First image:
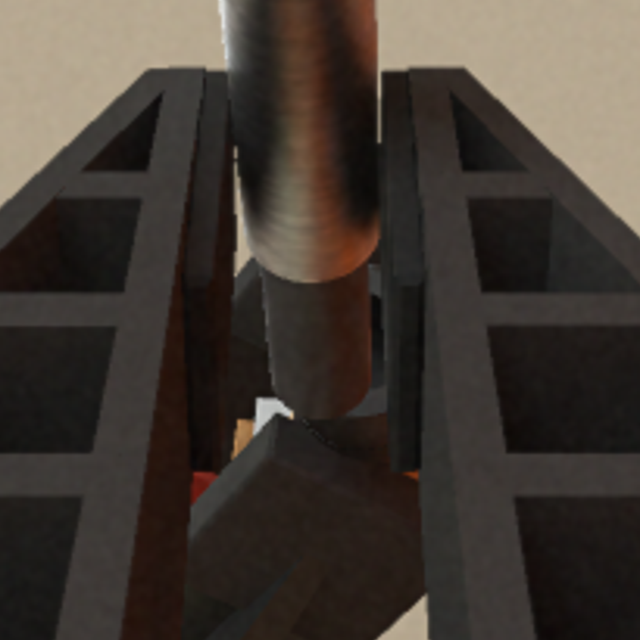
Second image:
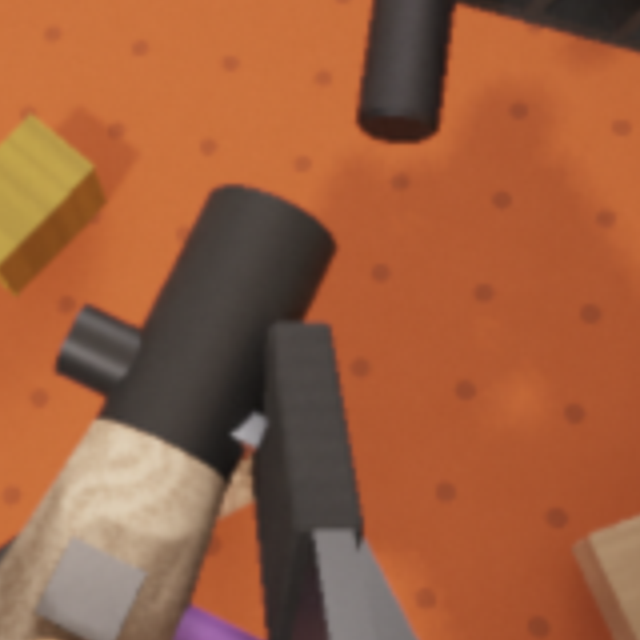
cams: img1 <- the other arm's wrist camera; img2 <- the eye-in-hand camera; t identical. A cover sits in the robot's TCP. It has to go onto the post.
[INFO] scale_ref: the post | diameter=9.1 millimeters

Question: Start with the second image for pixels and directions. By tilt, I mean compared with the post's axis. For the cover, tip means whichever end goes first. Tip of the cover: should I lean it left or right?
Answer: Left.
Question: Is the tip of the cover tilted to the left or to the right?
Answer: The tip is tilted to the right.
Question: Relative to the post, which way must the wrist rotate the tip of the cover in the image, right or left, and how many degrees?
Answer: Left, 16 degrees
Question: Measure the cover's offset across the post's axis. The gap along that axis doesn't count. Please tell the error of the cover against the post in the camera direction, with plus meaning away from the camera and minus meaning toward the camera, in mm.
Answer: +1 mm
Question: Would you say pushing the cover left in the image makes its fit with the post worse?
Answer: Yes
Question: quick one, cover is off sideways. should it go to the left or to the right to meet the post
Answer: to the right
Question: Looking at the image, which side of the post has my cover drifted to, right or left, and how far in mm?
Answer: Left, 12 mm
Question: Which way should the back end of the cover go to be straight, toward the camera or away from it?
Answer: Away from the camera, by 4°.
